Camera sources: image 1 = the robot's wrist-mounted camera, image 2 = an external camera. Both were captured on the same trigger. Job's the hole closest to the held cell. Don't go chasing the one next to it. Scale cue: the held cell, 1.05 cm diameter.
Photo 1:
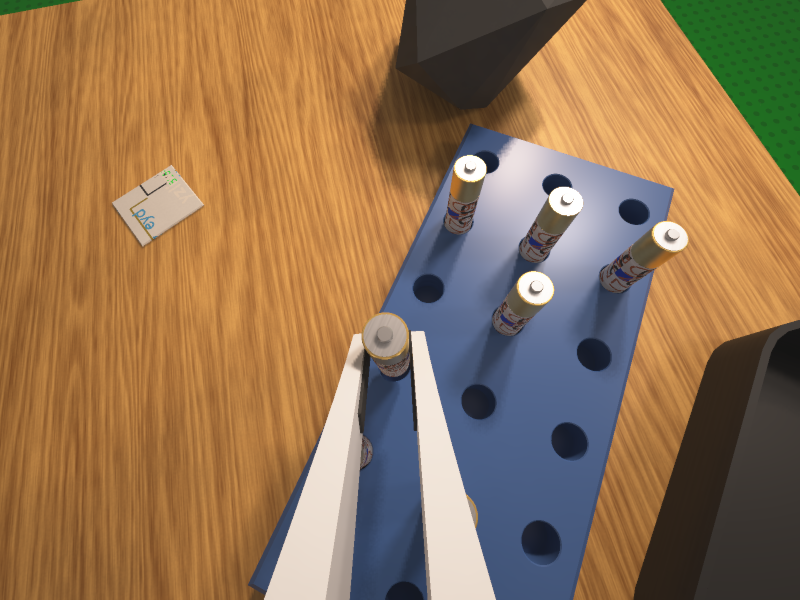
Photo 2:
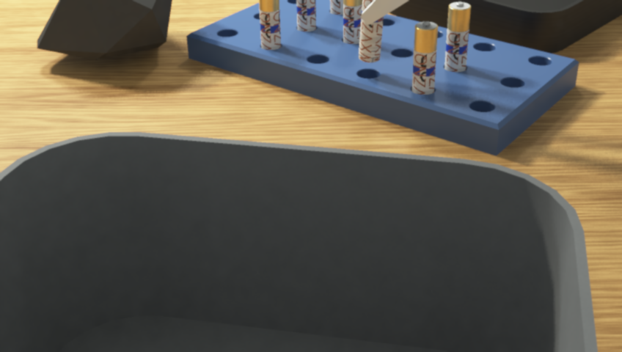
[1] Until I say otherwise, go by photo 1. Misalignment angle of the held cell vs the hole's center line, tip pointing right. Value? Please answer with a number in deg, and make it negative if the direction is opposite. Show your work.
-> Tip at (393, 360)
30 mm back along its center line: (388, 345)
If it were straight, that would be at (388, 339)
The difference has a component of 0.0 px right
At about 3.93 px/mm, that's 0.0 / 3.93 = 0.0 mm
Its rear end leans asin(0.0 / 30) = 0° that way
So: 0
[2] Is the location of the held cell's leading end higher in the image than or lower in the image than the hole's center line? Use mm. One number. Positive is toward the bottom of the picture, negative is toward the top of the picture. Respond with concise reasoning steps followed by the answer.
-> Tip at (393, 360), hole at (394, 364)
Gap along the axis ≈ 7.9 mm
Pushed straight in, it lands at (394, 364)
Its miss has a component of 0.4 px toward the bottom of the picture
Scale that way ≈ 2.87 px/mm
Offset = 0.4 / 2.87 = 0.1 mm
So: 0.1
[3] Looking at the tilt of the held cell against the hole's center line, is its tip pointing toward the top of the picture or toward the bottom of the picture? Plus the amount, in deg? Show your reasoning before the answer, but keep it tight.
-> Tip at (393, 360)
30 mm back along its center line: (388, 345)
If it were straight, that would be at (388, 339)
The difference has a component of 6.6 px toward the bottom of the picture
At about 3.85 px/mm, that's 6.6 / 3.85 = 1.7 mm
Its rear end leans asin(1.7 / 30) = 3° that way, so its tip points toward the top of the picture
So: 3° up
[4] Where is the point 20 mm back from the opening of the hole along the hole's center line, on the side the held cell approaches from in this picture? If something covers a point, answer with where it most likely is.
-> (391, 352)
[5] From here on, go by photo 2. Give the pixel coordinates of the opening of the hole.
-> (368, 73)
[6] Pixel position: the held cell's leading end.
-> (369, 58)
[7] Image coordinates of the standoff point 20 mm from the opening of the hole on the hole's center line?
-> (369, 35)
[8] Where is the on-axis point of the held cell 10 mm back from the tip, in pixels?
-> (370, 39)
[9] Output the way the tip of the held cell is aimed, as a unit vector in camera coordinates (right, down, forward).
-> [-0.04, 0.85, 0.53]
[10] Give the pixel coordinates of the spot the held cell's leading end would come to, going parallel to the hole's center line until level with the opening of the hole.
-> (368, 73)
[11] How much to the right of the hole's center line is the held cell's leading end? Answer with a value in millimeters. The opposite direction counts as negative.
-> 0.2
